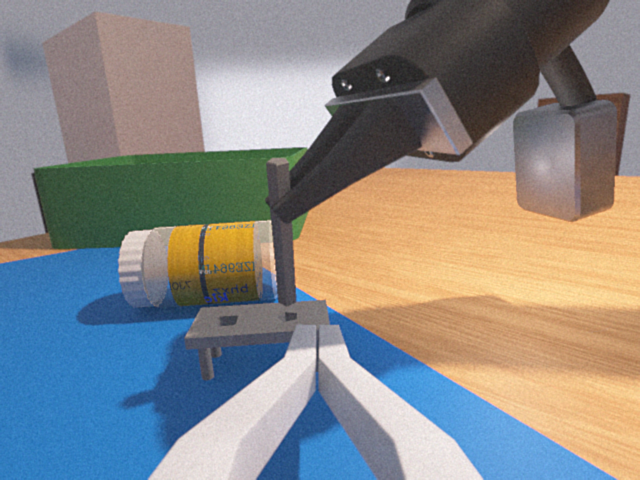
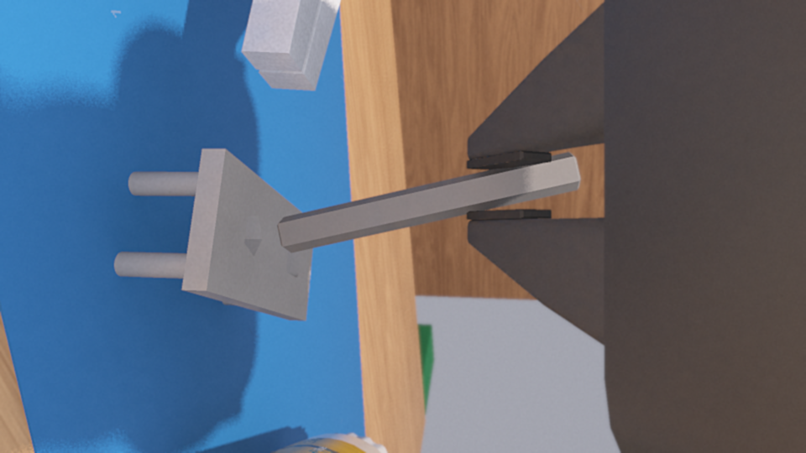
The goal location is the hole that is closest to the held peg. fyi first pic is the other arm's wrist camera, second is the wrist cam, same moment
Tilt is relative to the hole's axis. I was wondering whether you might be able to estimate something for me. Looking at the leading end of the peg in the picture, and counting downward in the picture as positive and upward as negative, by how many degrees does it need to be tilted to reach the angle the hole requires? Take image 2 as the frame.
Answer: -13°

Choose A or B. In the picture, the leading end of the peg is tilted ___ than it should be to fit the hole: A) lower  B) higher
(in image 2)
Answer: A

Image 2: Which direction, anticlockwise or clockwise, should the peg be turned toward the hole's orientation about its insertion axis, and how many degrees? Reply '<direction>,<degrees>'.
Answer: clockwise,14

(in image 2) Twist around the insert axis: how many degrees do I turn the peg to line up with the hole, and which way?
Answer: 14°, clockwise

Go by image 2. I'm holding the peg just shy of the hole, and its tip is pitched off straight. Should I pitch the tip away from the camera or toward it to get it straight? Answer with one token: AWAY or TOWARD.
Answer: AWAY

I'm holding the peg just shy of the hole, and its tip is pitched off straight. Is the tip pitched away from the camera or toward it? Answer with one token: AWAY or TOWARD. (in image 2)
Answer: TOWARD
